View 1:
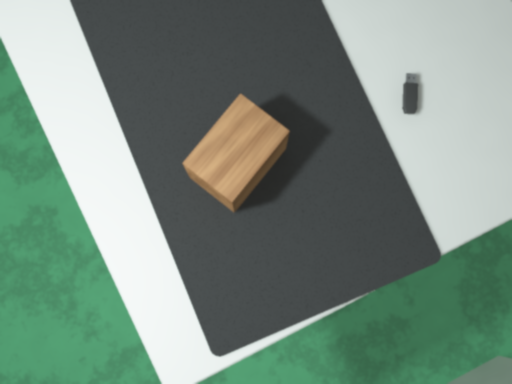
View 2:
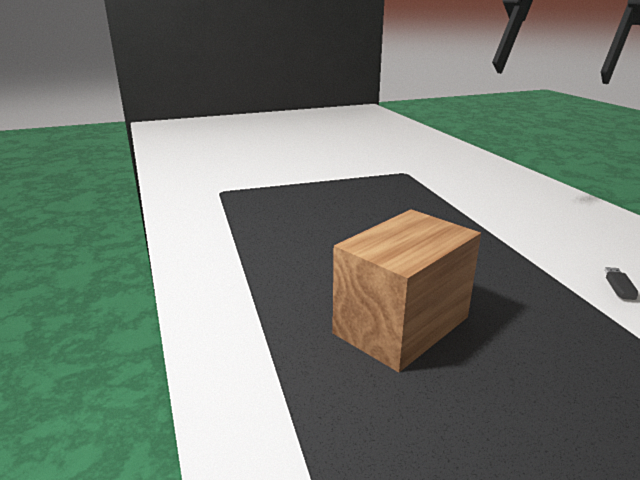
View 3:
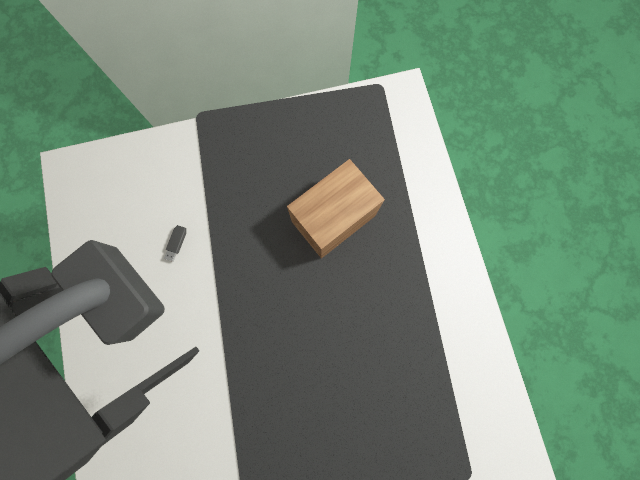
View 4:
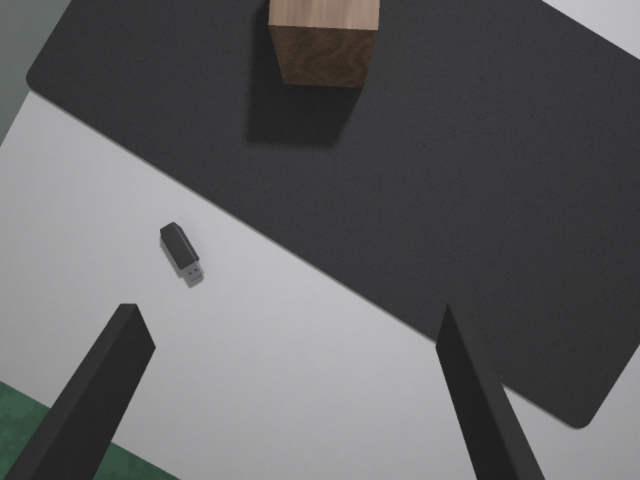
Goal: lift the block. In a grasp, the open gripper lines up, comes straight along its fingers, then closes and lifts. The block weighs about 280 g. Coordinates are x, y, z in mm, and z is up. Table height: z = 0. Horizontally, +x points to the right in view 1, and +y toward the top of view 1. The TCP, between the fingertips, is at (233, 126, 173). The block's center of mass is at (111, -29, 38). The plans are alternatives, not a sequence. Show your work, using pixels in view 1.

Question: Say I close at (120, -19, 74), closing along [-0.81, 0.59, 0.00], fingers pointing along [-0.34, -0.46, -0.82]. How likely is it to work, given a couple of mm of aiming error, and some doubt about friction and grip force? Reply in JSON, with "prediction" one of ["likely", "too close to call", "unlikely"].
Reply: Open fingertips: (210, 113) and (280, 163)
Their height above the table: 74 mm
Way in: clear.
The fingers overlap it by 11 mm from their tips.
Width at the pads: 63 mm
Once gripped, the pads press on it head-on.
Weight: about 280 g
Center of mass: (237, 155)
The pads can hold that.
Answer: {"prediction": "likely"}

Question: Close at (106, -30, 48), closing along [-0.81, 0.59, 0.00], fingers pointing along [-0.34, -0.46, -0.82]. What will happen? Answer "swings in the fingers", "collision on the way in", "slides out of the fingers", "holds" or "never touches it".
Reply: Open fingertips: (198, 130) and (266, 178)
Their height above the table: 48 mm
Way in: clear.
The fingers overlap it by 42 mm from their tips.
Width at the pads: 63 mm
Once gripped, the pads press on it head-on.
Weight: about 280 g
Center of mass: (237, 155)
The pads can hold that.
Answer: holds

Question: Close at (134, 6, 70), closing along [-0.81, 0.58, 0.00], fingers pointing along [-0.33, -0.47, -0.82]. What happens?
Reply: Open fingertips: (224, 92) and (294, 140)
Their height above the table: 70 mm
Way in: clear.
The fingers overlap it by 9 mm from their tips.
Width at the pads: 63 mm
Once gripped, the pads press on it head-on.
Weight: about 280 g
Center of mass: (237, 155)
The pads can hold that.
Answer: It's held firmly, and lifts cleanly.
